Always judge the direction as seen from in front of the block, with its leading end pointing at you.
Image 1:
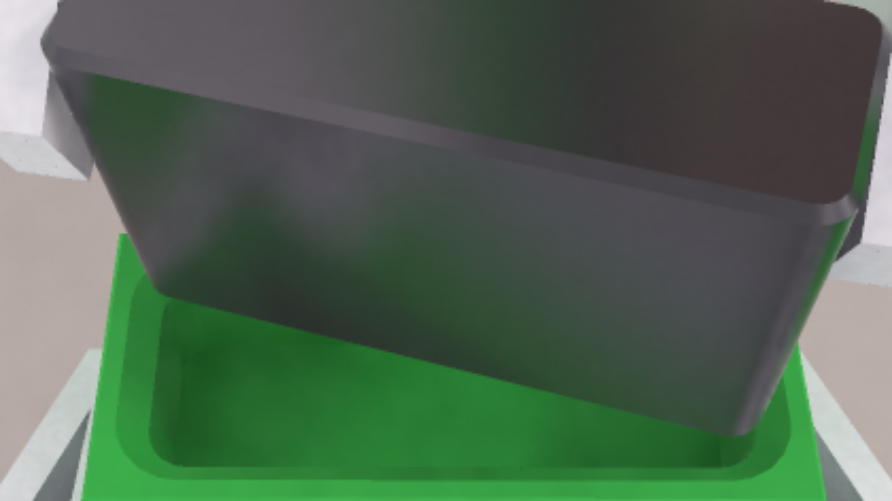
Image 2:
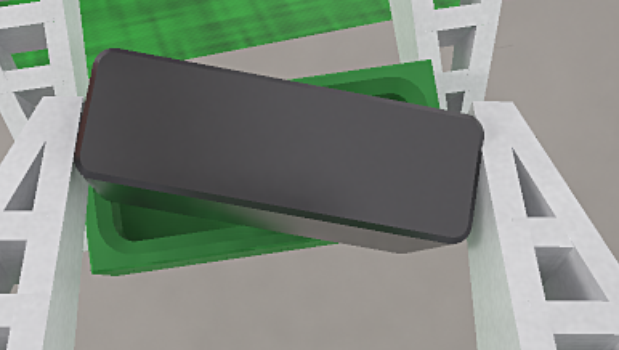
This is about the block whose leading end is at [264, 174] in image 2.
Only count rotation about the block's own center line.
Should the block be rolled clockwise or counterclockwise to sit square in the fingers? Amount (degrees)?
clockwise, 9°

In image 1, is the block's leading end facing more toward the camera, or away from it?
away
